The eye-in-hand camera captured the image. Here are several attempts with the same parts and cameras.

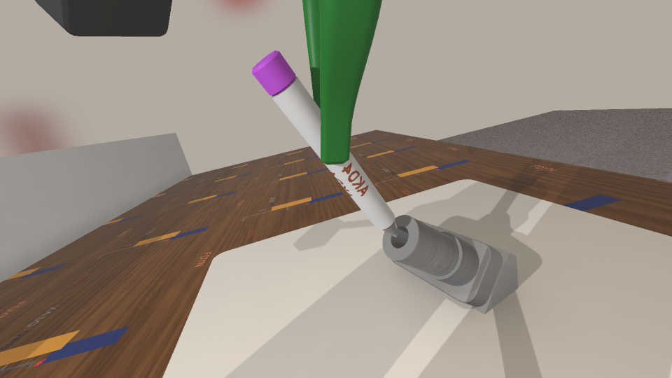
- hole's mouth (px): (399, 237)

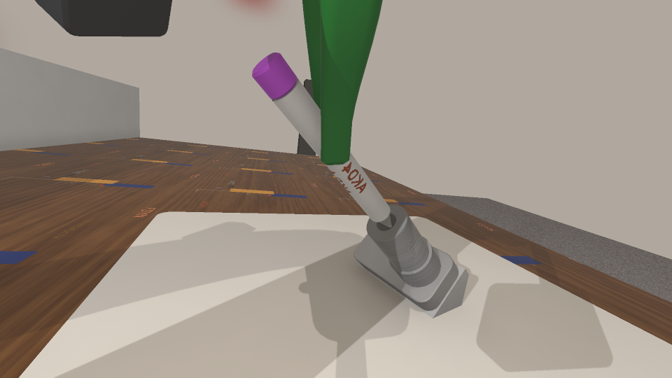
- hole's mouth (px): (386, 221)

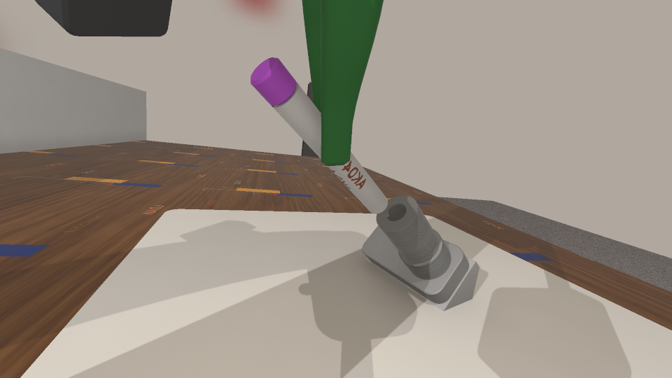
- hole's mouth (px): (396, 212)
